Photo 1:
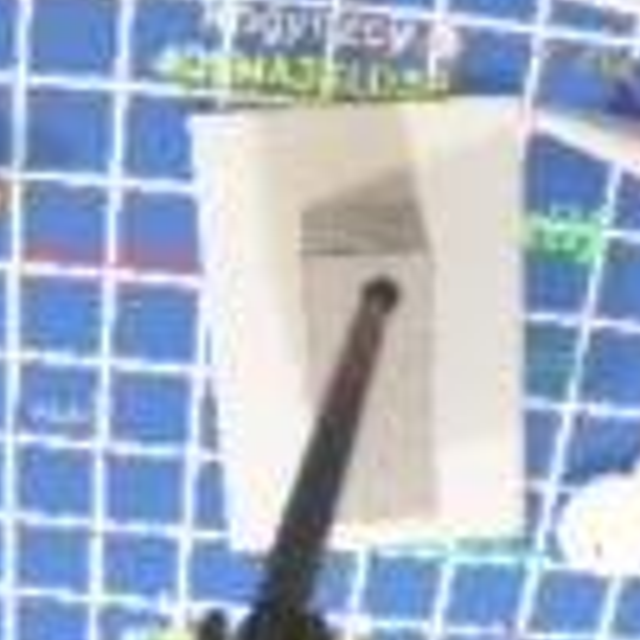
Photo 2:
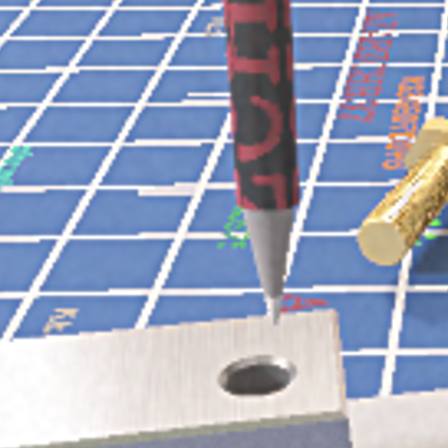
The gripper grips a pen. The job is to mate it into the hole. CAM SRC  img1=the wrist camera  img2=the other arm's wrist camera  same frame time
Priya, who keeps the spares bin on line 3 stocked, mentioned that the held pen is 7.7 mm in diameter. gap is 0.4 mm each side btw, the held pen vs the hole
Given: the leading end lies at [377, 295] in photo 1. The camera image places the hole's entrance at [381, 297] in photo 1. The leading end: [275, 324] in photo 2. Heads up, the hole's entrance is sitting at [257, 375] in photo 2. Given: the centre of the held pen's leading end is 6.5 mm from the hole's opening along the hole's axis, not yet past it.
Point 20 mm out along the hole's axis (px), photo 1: [386, 334]
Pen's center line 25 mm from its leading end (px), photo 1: [364, 336]
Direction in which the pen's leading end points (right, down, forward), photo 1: [0.15, -0.42, 0.90]
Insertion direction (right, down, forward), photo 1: [0.00, -0.48, 0.88]
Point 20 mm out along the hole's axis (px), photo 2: [236, 233]
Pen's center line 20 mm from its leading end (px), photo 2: [266, 168]
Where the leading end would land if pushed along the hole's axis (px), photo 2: [281, 368]
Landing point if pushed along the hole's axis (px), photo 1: [375, 284]
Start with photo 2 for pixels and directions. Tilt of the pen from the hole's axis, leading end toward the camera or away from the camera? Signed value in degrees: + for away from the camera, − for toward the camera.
-8
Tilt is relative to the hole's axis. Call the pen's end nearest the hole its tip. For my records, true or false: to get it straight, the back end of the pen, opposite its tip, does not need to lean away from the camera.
True
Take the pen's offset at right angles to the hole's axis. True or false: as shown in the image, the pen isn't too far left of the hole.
True
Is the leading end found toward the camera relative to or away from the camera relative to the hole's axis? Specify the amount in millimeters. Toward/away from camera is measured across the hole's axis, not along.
0.9 mm away
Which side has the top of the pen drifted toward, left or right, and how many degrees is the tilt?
Right, 4°
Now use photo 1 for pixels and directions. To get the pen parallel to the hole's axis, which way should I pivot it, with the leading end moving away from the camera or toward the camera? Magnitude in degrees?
5 degrees toward
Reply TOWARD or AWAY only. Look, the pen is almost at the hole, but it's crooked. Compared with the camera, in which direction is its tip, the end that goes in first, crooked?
AWAY
